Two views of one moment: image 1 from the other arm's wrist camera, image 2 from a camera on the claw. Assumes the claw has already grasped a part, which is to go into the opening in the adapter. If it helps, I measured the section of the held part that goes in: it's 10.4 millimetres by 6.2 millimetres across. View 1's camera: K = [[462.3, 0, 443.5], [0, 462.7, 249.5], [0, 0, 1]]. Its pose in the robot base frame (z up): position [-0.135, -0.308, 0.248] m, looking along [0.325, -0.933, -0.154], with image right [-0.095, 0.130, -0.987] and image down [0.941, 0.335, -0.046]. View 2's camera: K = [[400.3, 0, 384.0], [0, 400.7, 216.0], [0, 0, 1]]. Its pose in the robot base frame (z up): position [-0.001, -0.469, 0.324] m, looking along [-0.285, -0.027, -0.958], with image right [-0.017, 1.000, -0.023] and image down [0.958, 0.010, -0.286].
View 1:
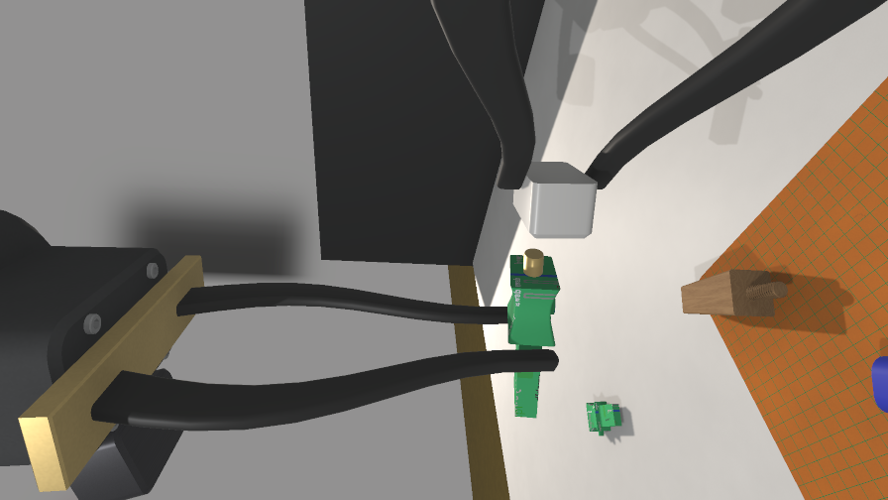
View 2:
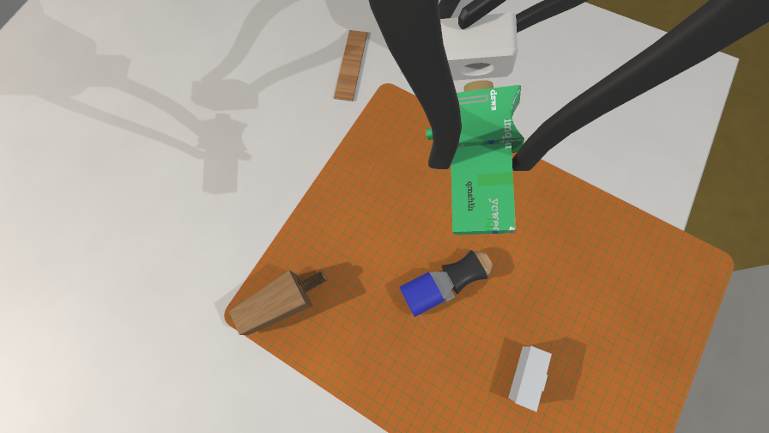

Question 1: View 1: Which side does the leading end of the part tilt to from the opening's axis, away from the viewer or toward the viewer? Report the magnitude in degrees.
0°

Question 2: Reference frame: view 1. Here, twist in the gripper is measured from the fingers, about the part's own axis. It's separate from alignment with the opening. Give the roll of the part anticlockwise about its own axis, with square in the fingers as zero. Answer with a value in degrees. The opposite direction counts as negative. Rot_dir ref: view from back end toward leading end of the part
16

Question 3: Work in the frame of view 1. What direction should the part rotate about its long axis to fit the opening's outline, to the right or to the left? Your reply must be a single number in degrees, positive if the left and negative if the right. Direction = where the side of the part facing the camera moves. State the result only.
-7

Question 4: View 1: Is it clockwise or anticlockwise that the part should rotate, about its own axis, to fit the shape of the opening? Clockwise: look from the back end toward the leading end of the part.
Clockwise

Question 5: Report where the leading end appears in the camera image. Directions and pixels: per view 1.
[534, 253]

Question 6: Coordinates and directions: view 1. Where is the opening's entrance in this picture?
[552, 225]

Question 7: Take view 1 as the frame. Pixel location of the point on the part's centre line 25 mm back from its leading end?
[529, 324]

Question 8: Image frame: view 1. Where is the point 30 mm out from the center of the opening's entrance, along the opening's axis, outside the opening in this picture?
[544, 313]

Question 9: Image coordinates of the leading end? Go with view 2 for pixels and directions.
[478, 84]

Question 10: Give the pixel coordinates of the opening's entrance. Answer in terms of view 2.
[476, 69]

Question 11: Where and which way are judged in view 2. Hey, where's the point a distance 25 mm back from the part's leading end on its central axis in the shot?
[480, 150]

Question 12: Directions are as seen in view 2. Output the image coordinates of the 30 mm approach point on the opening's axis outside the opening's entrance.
[479, 144]

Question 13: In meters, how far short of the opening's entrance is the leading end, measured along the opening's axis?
0.0091 m

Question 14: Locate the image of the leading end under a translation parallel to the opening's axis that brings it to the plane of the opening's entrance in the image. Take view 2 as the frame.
[477, 62]

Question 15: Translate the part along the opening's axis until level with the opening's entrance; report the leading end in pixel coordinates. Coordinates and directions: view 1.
[536, 225]

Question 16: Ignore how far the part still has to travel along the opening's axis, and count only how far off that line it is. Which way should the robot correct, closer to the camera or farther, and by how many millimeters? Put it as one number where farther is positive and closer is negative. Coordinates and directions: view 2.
+4.9 mm
